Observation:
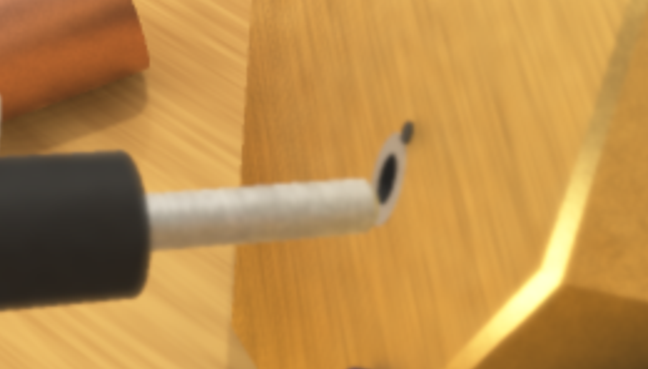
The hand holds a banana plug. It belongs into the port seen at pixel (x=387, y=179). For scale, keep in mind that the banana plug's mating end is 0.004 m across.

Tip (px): [370, 205]
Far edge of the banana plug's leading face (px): [363, 204]
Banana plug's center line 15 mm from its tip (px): [169, 221]
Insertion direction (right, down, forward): [0.84, 0.20, 0.51]
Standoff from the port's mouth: 8.6 mm
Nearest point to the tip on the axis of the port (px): [289, 156]
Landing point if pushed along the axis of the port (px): [479, 229]
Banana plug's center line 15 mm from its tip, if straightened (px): [167, 160]
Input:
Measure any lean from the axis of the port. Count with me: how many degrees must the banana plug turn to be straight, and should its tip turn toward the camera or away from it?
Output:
6.7 degrees, toward the camera.
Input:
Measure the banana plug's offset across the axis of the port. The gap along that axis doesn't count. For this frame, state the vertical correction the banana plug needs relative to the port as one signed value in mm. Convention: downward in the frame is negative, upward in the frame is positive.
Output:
+2.3 mm
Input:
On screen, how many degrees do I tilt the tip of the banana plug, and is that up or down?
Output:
15.8°, down
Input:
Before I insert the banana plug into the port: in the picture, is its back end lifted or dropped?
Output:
Dropped
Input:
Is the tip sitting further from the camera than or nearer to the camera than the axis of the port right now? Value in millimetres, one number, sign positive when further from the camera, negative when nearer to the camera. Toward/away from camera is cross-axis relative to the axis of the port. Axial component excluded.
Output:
-23.9
